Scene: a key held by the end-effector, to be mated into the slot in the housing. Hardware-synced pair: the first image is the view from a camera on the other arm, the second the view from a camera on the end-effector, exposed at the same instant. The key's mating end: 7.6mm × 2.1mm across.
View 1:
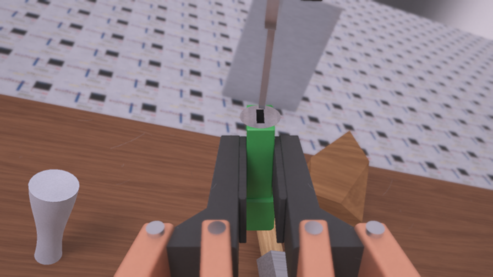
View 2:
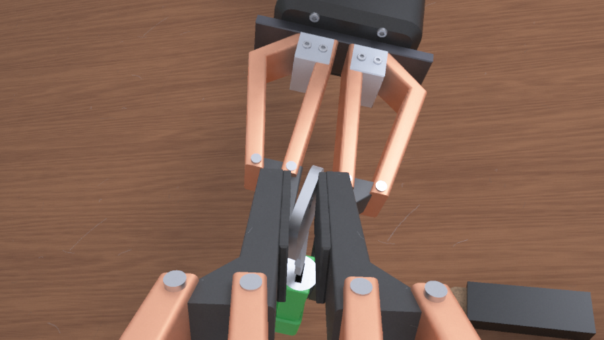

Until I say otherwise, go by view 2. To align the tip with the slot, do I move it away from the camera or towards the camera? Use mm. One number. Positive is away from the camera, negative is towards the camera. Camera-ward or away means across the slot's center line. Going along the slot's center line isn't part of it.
1.2
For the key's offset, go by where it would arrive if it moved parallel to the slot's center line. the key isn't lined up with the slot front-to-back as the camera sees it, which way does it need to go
back, away from the camera
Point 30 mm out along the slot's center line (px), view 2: [311, 235]
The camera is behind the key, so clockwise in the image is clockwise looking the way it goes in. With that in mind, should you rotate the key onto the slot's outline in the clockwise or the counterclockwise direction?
Rotate it in the counterclockwise direction.
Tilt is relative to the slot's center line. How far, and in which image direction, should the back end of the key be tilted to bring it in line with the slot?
5° to the right
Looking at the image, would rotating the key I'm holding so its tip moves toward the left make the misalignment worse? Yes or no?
No
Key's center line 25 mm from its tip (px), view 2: [302, 239]
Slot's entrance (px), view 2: [299, 272]
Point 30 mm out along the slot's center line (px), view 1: [262, 29]
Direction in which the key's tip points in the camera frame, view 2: [-0.05, 0.57, 0.82]
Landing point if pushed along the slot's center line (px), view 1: [262, 114]
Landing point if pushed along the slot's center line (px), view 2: [297, 274]
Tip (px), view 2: [298, 271]
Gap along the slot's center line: 2.9 mm
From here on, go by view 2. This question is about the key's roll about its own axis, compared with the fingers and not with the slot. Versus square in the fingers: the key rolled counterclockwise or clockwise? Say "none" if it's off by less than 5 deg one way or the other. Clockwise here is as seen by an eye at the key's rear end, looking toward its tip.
Clockwise
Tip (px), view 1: [262, 106]
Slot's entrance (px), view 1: [260, 116]
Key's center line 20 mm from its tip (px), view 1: [269, 51]
